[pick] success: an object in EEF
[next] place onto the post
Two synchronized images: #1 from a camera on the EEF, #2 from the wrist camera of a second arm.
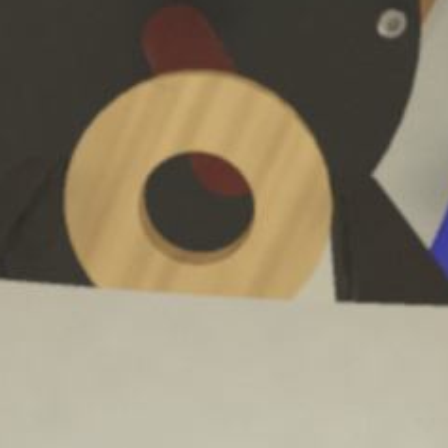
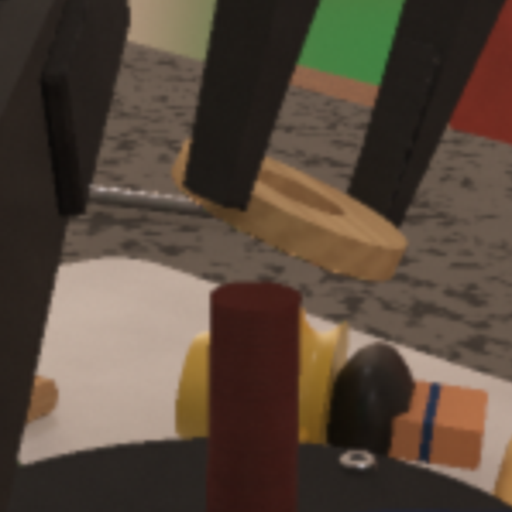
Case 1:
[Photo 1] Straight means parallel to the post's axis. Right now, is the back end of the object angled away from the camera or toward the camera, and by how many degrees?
Toward the camera, 22.4 degrees
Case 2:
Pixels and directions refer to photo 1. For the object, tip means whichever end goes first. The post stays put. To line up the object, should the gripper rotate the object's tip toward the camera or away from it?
Rotate the tip 22.4° toward the camera.
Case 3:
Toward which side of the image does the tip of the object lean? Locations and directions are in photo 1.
Right
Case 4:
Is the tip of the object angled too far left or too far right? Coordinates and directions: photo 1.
Too far right
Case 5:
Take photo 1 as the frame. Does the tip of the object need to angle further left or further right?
Further left
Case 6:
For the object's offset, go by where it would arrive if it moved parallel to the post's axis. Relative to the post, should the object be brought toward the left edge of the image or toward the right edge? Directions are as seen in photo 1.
It should be brought toward the right edge.
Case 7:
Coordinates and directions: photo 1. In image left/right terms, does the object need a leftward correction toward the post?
No
